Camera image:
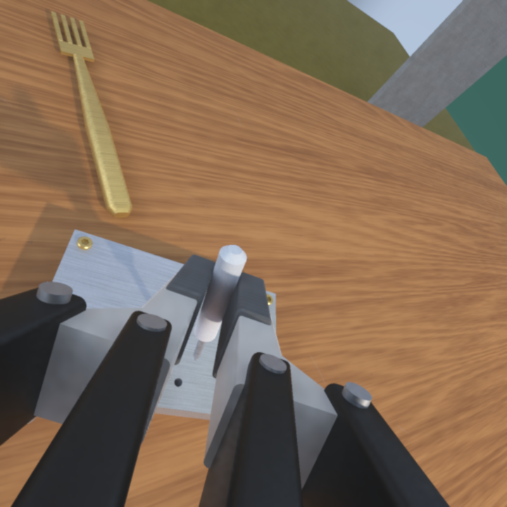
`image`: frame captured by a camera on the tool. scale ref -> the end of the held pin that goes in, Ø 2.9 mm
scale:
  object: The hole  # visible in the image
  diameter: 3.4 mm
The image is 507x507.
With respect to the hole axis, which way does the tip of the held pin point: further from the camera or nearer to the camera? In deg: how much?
1° further

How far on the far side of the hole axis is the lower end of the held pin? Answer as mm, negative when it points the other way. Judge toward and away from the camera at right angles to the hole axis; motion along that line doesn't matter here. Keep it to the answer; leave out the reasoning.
+6.0

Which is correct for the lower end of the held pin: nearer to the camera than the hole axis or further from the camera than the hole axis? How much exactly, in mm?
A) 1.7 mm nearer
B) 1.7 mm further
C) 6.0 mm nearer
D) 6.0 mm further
D

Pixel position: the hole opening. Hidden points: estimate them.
[178, 382]

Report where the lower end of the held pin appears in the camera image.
[195, 360]

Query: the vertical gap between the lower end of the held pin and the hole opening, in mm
9.6

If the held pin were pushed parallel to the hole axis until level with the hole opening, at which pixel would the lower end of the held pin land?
[186, 366]

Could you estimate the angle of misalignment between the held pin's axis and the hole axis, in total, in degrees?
19
